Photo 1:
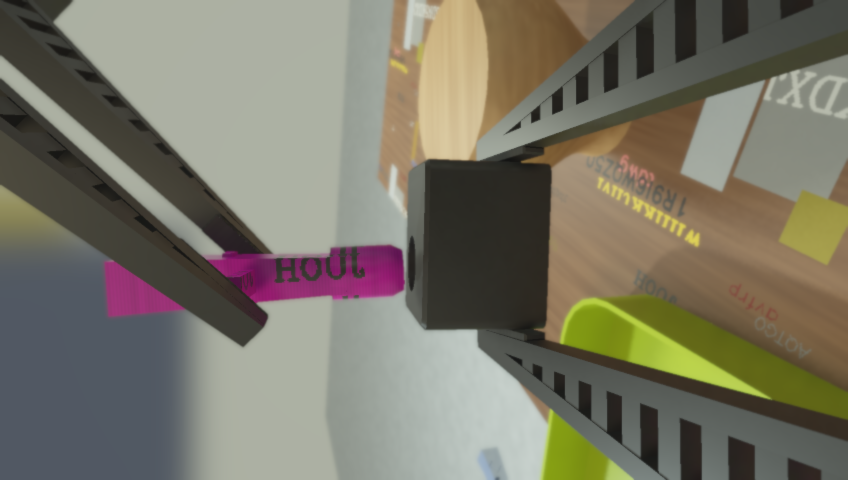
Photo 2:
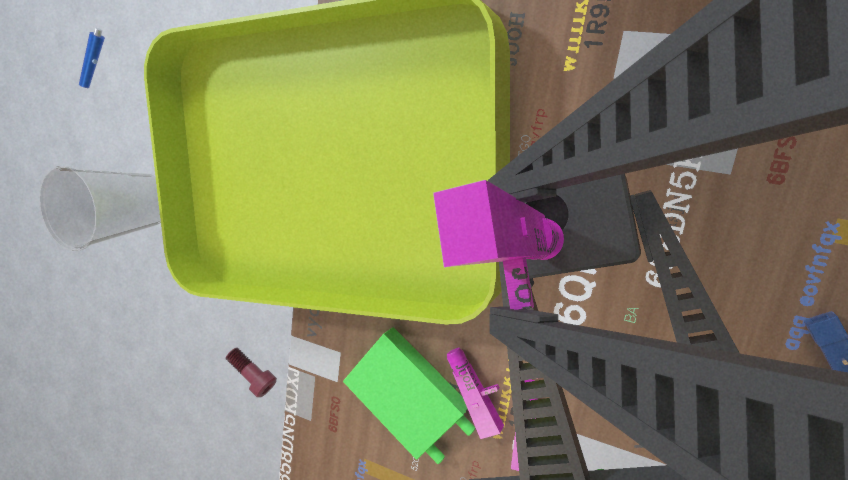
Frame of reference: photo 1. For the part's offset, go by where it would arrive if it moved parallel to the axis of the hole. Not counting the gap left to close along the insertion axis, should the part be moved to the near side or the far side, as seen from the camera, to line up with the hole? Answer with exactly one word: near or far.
far

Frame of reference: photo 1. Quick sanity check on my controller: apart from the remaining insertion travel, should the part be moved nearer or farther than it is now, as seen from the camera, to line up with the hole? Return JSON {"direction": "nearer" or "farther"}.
{"direction": "farther"}

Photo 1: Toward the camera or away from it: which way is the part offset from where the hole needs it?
Toward

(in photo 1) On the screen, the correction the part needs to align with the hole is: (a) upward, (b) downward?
(a) upward

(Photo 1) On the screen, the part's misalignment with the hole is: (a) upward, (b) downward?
(b) downward

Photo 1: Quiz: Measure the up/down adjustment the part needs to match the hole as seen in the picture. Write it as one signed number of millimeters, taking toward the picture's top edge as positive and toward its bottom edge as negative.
+1 mm

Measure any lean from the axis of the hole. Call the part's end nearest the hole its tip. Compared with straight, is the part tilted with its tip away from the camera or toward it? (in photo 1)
It's tilted with its tip toward the camera.

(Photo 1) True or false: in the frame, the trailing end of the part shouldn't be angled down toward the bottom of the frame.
True

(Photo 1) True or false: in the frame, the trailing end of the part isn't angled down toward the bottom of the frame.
False
